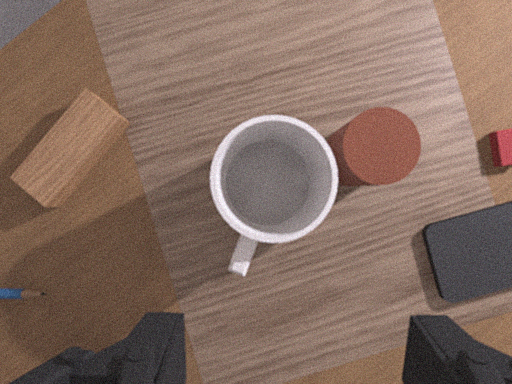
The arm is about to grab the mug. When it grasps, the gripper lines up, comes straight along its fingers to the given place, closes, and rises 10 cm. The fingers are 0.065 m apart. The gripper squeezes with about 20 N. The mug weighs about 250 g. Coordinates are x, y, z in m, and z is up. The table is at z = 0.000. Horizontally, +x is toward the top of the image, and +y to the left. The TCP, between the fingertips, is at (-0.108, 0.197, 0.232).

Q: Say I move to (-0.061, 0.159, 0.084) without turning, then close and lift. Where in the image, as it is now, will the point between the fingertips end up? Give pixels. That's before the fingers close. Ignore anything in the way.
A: (326, 189)

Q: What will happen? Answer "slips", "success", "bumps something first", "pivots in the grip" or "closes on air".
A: success
